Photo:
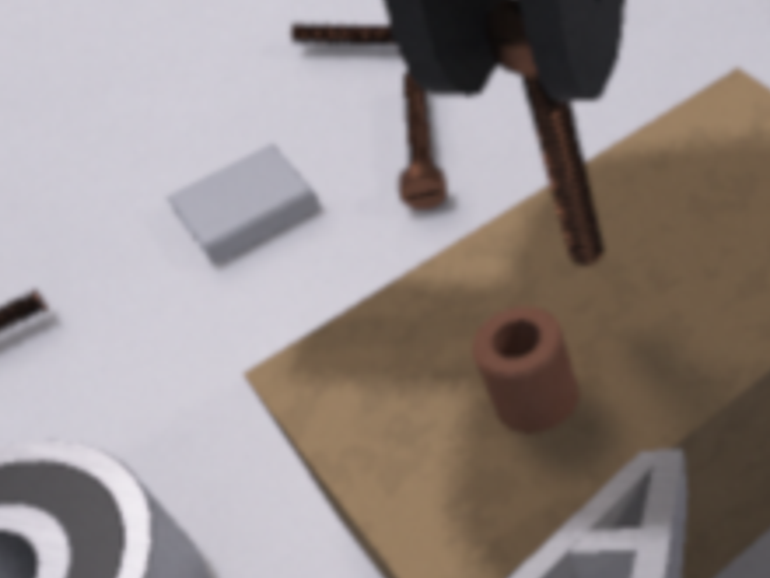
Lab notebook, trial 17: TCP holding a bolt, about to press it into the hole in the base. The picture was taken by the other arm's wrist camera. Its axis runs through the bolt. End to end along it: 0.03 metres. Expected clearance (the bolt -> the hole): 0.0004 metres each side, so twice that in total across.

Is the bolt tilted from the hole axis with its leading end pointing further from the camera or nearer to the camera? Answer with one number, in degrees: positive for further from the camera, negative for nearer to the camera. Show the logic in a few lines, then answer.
Leading end at x=586, y=252
20 mm back along its center line: x=550, y=106
If it were straight, that would be at x=550, y=106
The difference has a component of 0.0 px nearer to the camera
At about 7.16 px/mm, that's 0.0 / 7.16 = 0.0 mm
Its tail end leans asin(0.0 / 20) = 0° that way
=> 0
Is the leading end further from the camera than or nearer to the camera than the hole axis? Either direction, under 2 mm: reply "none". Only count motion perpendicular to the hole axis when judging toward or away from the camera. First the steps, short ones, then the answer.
Leading end at x=586, y=252, hole at x=516, y=338
Gap along the axis ≈ 0.2 mm
Pushed straight in, it lands at x=586, y=253
Its miss has a component of 62.1 px further from the camera
Scale that way ≈ 7.46 px/mm
Offset = 62.1 / 7.46 = 8.3 mm
=> Further
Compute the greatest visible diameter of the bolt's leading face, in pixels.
38
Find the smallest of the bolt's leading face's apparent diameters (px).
27
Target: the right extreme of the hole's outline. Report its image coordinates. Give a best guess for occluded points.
x=540, y=331
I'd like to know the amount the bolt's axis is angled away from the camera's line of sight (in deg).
43
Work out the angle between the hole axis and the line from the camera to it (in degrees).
40
